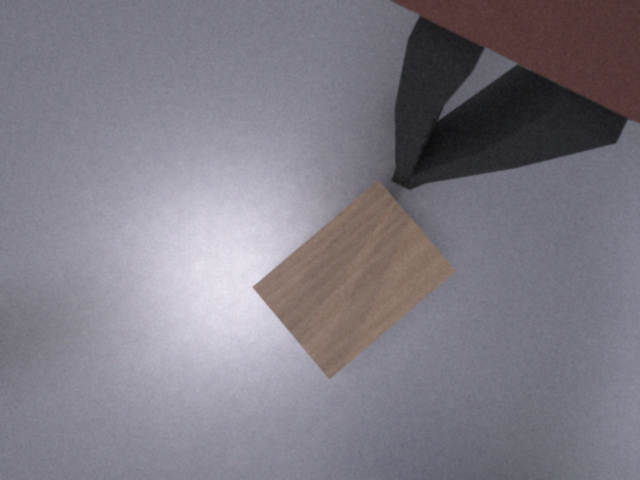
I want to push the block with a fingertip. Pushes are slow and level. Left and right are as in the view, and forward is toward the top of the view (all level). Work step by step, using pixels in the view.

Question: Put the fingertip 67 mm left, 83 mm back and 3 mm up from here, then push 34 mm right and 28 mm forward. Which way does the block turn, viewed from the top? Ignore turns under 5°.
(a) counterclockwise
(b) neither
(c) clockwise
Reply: Center of mass: [351, 277]
Path: [247, 366] to [332, 294]
The line of the push goes through the center of mass.
That leaves almost no lever to turn it.
Answer: b
